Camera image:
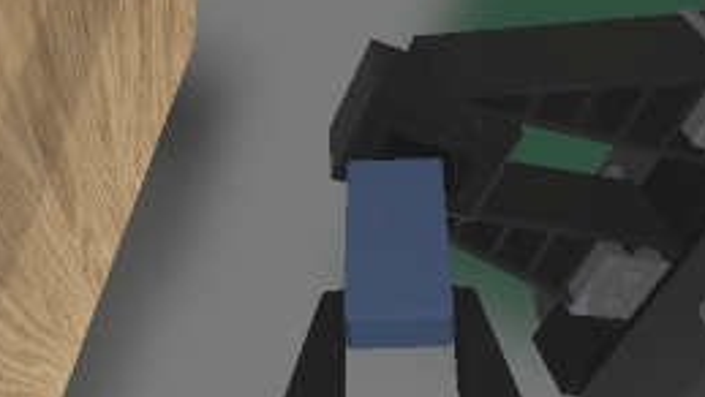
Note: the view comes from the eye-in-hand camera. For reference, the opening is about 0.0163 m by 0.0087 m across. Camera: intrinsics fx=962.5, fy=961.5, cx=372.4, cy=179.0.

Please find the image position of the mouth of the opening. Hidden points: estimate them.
(424, 166)
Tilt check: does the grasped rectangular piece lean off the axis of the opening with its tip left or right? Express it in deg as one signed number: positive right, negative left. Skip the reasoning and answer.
4
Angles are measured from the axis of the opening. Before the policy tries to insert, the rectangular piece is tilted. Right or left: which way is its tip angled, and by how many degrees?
Right, 4 degrees
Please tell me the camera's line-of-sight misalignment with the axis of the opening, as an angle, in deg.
36 degrees
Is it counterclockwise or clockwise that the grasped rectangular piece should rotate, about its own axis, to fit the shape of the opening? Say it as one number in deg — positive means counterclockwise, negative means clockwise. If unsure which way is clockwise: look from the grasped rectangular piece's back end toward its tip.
-26
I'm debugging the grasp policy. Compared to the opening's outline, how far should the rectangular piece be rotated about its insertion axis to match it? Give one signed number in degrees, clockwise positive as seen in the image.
26°
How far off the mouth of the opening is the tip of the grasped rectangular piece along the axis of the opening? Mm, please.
3.2 mm
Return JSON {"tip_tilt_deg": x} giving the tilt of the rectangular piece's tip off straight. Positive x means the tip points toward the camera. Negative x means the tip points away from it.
{"tip_tilt_deg": 6}
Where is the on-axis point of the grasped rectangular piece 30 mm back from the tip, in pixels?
(399, 314)
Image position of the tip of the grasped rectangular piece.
(395, 174)
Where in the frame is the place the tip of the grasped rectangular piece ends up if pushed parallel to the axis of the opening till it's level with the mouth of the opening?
(393, 163)
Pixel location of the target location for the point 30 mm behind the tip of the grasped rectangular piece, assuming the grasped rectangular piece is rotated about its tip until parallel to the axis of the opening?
(411, 297)
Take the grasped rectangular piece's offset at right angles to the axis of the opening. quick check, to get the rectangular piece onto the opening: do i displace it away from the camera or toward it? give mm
away from the camera, 1.6 mm
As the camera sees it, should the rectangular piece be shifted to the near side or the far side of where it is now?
the far side
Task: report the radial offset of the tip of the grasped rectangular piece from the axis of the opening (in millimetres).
5.3 mm
